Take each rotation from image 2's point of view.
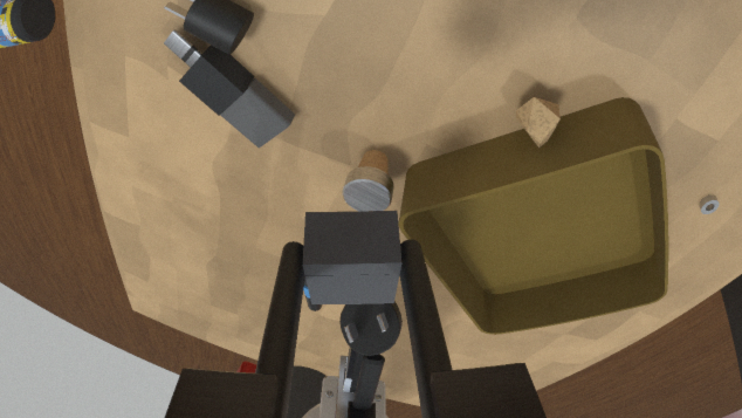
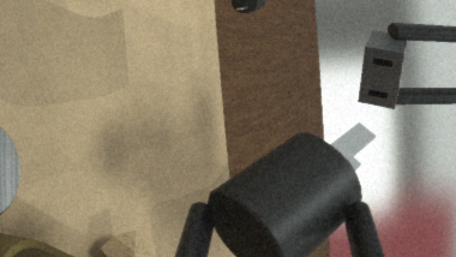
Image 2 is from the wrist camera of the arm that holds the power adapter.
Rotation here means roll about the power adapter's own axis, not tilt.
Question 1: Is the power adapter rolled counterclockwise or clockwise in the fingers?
Clockwise
